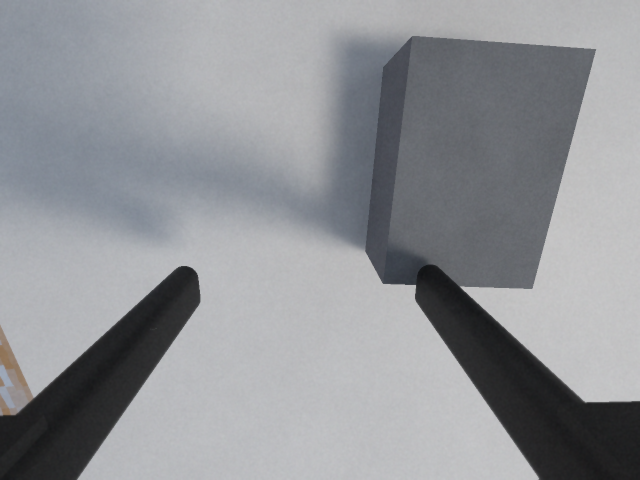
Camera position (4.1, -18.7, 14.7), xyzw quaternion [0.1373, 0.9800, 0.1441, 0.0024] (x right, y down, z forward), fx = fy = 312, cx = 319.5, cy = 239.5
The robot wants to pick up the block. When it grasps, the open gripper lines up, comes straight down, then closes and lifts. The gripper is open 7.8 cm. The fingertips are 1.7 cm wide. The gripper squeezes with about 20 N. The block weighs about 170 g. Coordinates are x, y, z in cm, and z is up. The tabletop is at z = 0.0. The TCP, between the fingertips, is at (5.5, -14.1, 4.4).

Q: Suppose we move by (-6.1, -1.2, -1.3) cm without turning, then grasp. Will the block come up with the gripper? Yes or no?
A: Yes
